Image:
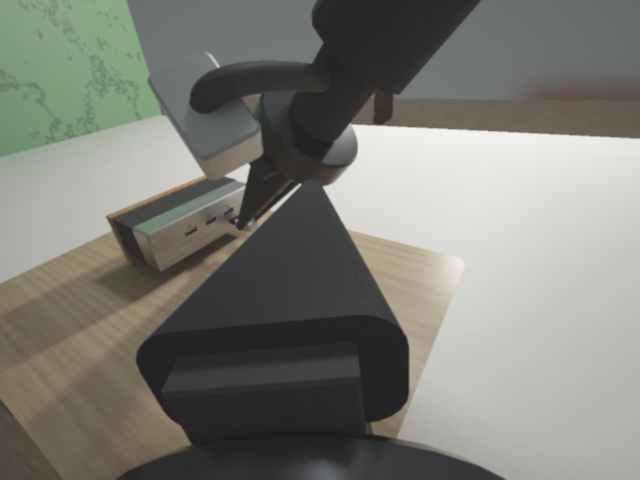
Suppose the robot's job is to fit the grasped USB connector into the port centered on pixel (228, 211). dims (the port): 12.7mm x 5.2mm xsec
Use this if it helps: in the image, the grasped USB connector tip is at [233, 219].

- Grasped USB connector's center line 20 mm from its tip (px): [245, 223]
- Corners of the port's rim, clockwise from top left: [223, 211], [232, 206], [233, 210], [224, 216]
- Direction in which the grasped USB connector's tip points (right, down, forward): [-0.79, -0.26, 0.56]
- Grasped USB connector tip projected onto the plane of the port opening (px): [232, 218]
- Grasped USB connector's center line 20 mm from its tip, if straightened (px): [246, 223]
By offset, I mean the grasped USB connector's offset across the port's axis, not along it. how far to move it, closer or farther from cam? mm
closer, 7.9 mm
